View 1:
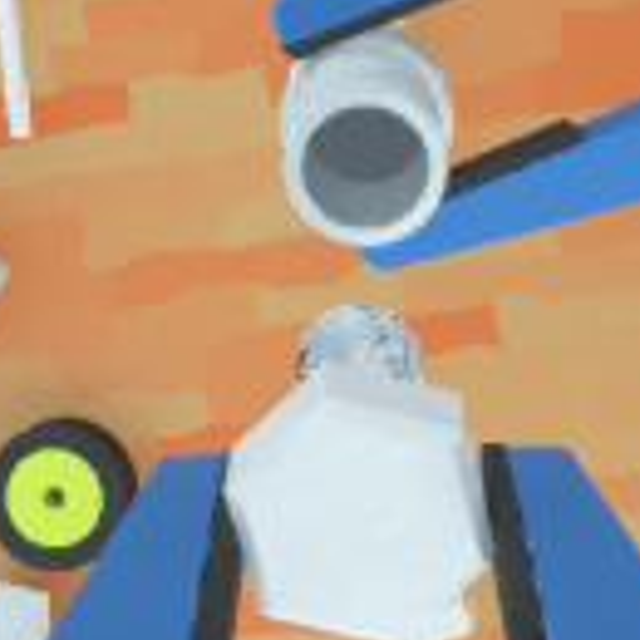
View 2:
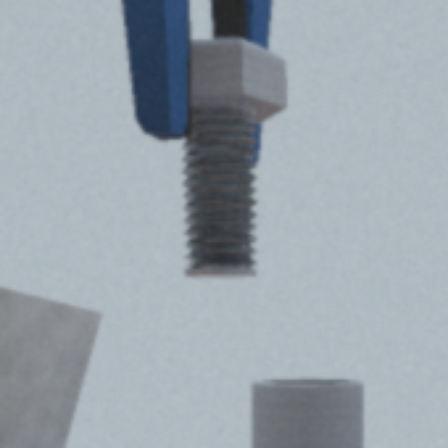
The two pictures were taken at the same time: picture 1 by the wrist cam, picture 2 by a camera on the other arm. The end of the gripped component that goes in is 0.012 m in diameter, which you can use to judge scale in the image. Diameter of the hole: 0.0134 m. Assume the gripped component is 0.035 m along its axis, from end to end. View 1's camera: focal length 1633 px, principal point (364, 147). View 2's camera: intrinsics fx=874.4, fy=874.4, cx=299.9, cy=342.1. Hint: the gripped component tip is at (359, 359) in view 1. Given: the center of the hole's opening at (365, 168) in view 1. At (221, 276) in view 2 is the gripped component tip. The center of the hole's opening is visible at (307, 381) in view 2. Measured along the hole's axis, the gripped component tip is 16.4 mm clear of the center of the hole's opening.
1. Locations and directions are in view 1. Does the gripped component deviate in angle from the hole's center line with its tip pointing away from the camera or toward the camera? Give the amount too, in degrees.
0°
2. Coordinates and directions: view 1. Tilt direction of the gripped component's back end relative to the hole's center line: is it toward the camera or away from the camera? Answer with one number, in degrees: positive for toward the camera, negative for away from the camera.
0
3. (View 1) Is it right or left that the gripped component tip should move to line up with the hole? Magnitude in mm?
Right, 0.3 mm
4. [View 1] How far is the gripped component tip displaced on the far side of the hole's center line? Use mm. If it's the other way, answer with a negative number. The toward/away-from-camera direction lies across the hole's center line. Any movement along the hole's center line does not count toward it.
14.6
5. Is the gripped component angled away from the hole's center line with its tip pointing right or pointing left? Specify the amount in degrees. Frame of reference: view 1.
Left, 1°
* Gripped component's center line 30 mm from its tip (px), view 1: (361, 504)
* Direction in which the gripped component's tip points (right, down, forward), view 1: [-0.01, -0.25, 0.97]
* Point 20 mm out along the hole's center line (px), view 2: (306, 249)
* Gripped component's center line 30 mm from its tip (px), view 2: (218, 85)
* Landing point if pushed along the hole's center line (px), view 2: (221, 379)
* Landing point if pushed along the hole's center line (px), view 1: (360, 301)
